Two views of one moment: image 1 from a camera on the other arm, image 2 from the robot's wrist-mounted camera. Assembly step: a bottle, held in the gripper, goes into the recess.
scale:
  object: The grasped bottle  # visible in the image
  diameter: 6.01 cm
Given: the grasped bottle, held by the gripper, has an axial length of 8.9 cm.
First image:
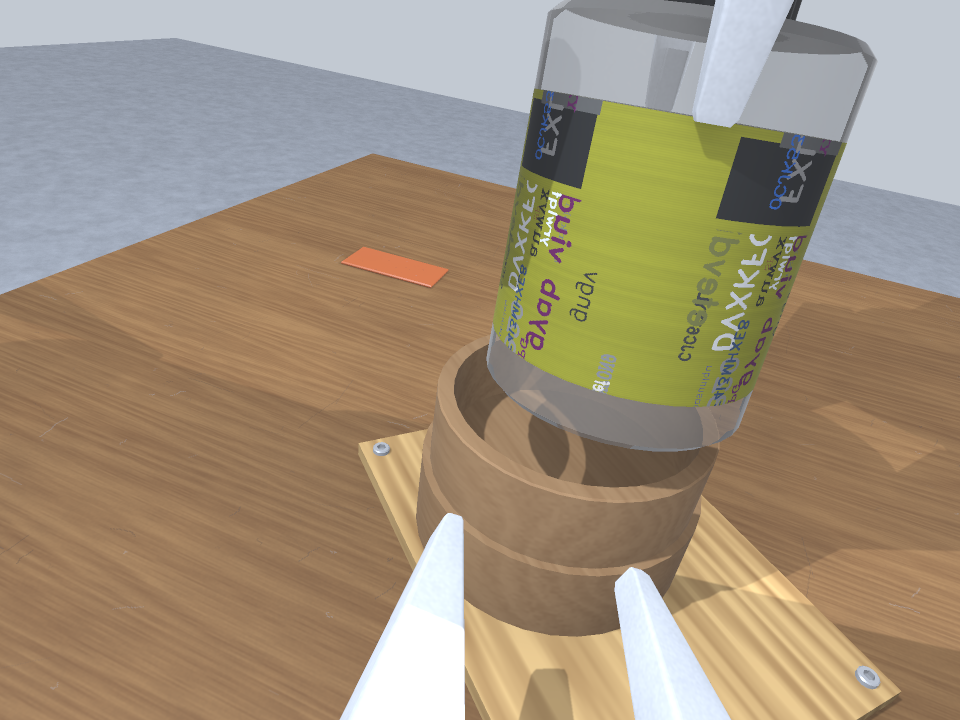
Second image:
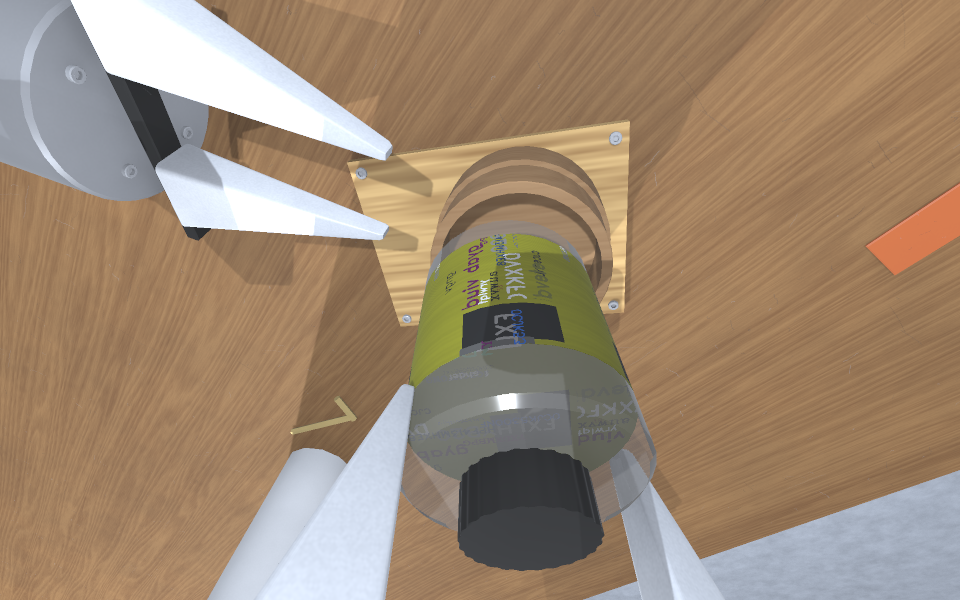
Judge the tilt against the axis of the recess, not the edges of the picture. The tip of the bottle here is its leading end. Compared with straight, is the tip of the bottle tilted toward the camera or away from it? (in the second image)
The tip is tilted 4° toward the camera.

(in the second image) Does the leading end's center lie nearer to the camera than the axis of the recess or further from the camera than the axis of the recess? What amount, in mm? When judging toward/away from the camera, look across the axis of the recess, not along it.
4.9 mm further

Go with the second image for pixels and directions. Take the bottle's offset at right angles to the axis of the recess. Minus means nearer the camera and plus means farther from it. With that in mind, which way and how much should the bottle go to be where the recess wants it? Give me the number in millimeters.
-4.9 mm

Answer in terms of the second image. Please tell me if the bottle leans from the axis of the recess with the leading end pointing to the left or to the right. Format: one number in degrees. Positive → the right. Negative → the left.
-7

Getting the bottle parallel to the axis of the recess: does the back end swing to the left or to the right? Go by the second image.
Left
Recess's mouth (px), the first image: [577, 398]
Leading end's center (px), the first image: [608, 385]
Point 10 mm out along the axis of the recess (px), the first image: [586, 365]
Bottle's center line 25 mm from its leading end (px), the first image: [635, 286]
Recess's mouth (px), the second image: [519, 271]
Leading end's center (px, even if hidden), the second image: [505, 290]
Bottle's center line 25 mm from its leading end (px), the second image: [510, 334]
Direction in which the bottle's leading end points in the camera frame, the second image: [-0.01, -0.60, 0.80]
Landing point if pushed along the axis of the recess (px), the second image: [507, 281]
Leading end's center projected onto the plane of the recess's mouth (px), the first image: [602, 407]
